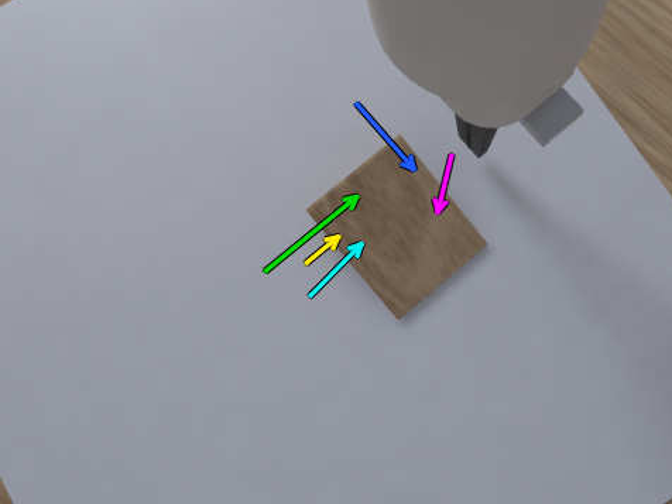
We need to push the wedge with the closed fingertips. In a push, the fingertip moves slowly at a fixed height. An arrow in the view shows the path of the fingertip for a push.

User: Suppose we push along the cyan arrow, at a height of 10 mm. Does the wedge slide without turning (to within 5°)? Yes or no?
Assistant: Yes
